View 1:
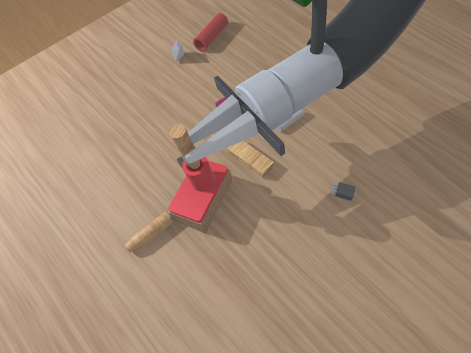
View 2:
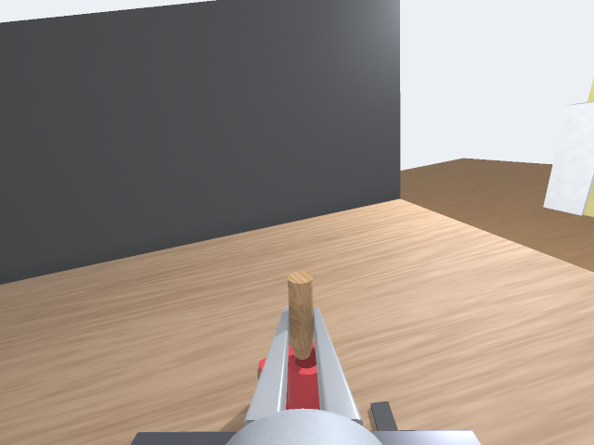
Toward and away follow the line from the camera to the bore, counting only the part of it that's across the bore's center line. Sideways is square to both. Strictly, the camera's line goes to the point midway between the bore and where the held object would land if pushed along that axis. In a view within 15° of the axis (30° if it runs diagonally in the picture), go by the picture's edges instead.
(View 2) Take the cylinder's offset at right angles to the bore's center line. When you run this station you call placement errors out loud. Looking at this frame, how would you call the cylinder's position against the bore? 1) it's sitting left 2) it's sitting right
1
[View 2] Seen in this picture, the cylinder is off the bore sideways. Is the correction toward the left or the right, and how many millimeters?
Toward the right, 3.1 mm
